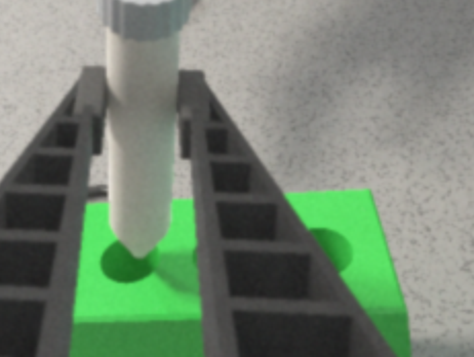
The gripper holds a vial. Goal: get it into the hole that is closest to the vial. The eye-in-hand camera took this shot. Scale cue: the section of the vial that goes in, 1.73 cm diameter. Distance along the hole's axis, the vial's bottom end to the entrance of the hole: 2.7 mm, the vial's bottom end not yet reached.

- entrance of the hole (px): [130, 258]
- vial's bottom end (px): [139, 250]
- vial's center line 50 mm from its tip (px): [141, 136]
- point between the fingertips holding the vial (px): [142, 86]
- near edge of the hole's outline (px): [134, 282]
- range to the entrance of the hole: 25.2 cm
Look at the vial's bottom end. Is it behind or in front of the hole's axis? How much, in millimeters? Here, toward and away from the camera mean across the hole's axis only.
in front, 0.7 mm
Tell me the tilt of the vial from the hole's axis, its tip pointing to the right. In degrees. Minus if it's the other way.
-6
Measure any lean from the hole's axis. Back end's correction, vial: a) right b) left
b
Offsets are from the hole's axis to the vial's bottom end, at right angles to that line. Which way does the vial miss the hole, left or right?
right
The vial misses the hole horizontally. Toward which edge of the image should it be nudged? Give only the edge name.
left
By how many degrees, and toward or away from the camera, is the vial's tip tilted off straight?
17 degrees, away from the camera.
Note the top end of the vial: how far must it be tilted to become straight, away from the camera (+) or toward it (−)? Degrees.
17°
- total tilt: 18°
